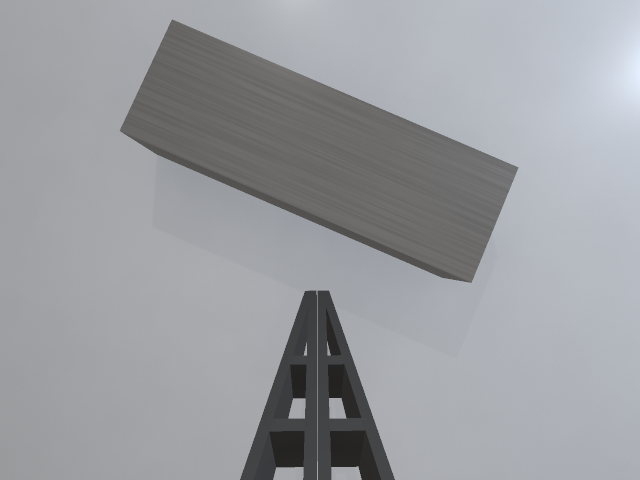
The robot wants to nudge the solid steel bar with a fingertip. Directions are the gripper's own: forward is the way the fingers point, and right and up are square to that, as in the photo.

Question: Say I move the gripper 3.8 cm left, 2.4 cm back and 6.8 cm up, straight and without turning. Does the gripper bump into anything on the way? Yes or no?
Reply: No
